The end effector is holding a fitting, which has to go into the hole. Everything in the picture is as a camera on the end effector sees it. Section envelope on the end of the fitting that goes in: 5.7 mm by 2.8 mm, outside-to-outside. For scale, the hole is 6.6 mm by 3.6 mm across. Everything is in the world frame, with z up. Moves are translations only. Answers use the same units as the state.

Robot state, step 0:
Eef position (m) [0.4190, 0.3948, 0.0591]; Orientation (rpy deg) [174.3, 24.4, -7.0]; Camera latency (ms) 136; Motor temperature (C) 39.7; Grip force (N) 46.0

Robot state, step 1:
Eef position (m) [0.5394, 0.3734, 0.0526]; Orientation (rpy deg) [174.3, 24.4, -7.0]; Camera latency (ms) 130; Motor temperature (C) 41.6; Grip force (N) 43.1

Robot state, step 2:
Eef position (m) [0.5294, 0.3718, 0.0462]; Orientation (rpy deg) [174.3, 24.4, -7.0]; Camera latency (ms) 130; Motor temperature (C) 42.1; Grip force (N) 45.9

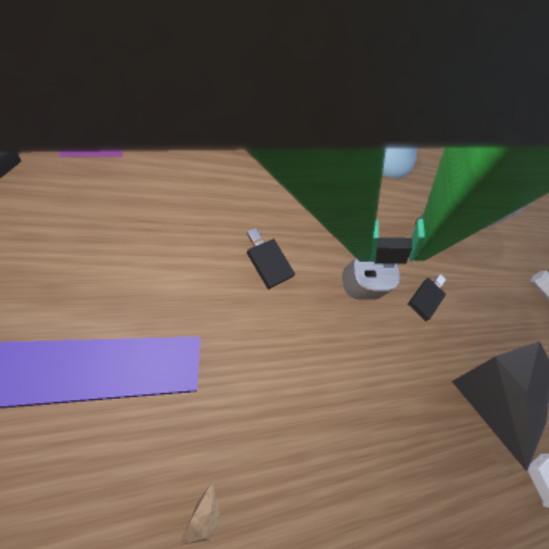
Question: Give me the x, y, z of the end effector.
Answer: [0.5294, 0.3718, 0.0462]
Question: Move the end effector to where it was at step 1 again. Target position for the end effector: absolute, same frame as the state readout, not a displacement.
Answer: [0.5394, 0.3734, 0.0526]
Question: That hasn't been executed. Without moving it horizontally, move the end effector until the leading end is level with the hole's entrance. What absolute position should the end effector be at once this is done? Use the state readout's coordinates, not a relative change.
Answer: [0.5294, 0.3718, 0.0333]
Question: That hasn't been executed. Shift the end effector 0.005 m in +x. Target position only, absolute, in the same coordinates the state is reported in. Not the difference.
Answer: [0.5344, 0.3718, 0.0462]
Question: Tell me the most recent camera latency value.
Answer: 130 ms
